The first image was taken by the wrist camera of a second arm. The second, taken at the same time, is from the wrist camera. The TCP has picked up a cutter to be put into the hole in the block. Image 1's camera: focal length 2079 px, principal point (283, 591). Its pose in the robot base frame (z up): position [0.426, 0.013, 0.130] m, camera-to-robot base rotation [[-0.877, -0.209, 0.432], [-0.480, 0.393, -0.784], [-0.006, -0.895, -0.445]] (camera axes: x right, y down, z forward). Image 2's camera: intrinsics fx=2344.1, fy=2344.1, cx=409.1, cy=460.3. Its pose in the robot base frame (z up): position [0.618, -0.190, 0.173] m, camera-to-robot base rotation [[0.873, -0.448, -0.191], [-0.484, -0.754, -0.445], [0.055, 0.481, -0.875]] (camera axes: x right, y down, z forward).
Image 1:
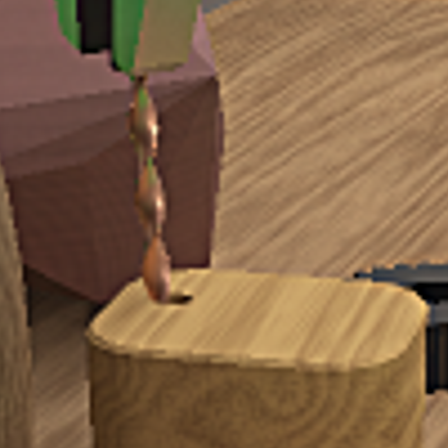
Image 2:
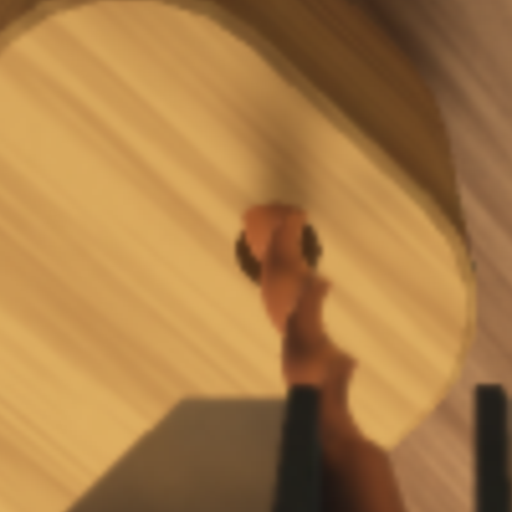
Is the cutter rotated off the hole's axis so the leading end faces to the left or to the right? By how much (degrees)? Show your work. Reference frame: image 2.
Leading end at (275, 217)
30 mm back along its center line: (336, 425)
If it were straight, that would be at (277, 430)
The difference has a component of 59.1 px to the right
At about 18.2 px/mm, that's 59.1 / 18.2 = 3.2 mm
Its rear end leans asin(3.2 / 30) = 6° that way, so its leading end points to the left
So: 6 degrees left

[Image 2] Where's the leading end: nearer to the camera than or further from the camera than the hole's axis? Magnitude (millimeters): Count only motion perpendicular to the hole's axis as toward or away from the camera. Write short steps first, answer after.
Image 2: leading end at (275, 217), hole at (278, 250)
Image 1: leading end at (158, 300), hole at (173, 299)
Let g be the gap along the axis, d the offset away from image 2's camera, and s the offset to the right in image 2
s ≈ -0.2 mm
In image 2 it looks -2.2 mm out along the axis: 0.4 g + 0.92 d = -2.2
In image 1 it looks -0.1 mm out along the axis: 0.95 g + 0.15 d + 0.28 s = -0.1
Solving: g = 0.4 mm, d = -2.5 mm
So: 2.5 mm nearer
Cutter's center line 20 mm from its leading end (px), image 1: (146, 168)
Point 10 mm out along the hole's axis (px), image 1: (171, 236)
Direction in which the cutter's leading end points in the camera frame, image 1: [0.07, 0.93, 0.36]
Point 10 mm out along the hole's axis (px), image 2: (279, 314)
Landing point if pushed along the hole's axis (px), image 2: (275, 214)
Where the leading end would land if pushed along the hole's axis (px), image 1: (158, 303)

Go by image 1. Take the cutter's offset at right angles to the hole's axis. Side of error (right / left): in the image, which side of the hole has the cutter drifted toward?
Left

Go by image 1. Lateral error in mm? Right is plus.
-2.2 mm
